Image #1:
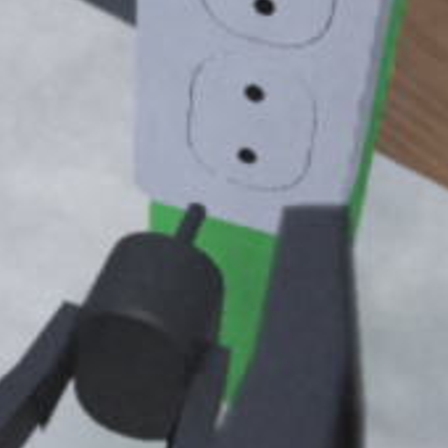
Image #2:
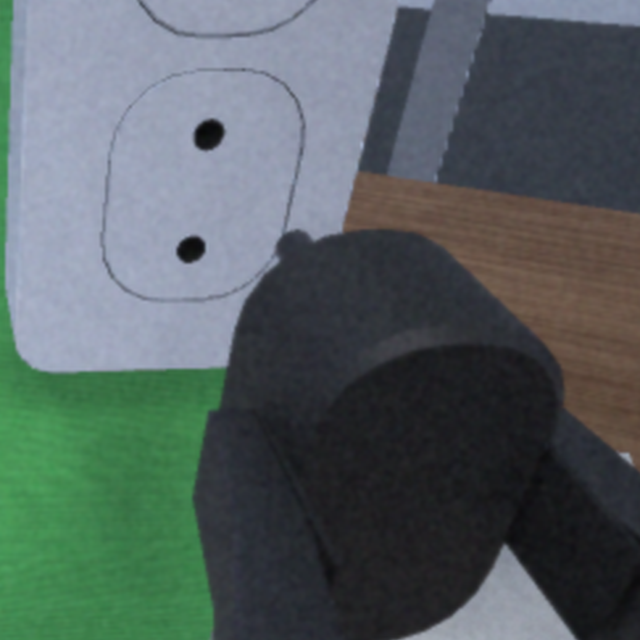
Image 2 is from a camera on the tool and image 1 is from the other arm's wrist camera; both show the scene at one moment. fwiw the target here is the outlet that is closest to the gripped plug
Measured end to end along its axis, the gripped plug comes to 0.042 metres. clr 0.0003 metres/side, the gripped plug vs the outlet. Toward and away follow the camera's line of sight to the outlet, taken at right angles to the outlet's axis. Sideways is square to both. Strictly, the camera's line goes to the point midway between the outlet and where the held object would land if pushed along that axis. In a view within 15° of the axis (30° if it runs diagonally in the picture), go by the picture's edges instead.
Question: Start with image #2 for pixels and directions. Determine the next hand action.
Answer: It's lined up and straight, so guide it straight in.
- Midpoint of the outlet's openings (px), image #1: [250, 125]
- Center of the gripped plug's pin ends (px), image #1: [195, 241]
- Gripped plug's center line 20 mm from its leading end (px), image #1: [165, 304]
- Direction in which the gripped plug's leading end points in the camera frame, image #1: [0.26, -0.70, 0.66]
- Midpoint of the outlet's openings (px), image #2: [199, 194]
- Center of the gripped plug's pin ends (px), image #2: [276, 314]
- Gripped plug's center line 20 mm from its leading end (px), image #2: [327, 395]
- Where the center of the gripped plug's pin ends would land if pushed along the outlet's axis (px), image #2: [200, 194]
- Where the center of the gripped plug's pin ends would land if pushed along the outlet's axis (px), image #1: [251, 125]
